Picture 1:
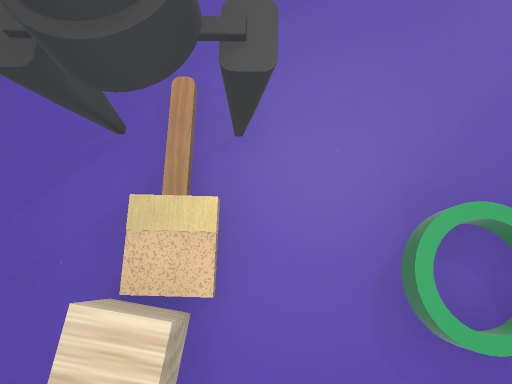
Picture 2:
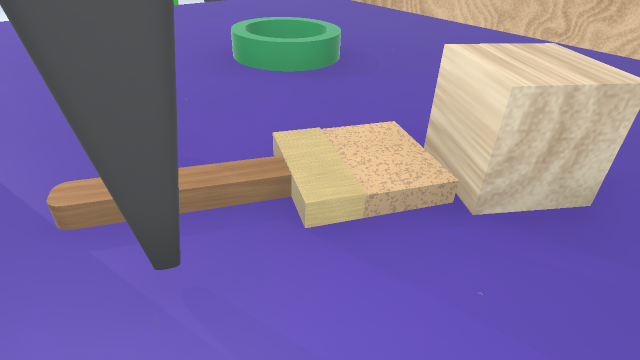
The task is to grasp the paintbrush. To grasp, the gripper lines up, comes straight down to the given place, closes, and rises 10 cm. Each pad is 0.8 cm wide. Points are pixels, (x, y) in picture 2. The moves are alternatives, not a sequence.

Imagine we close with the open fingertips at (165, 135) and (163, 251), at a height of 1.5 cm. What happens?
The fingers miss it, and close on air.

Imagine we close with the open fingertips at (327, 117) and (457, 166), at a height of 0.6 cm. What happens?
A finger hits the cube on the way in.
